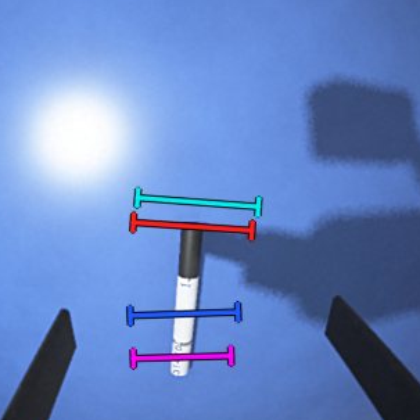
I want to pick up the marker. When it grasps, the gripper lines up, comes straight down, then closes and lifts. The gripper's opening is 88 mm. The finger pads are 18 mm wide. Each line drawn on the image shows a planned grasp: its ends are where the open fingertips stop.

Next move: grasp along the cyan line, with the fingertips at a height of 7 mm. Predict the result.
The fingers miss it, and close on air.
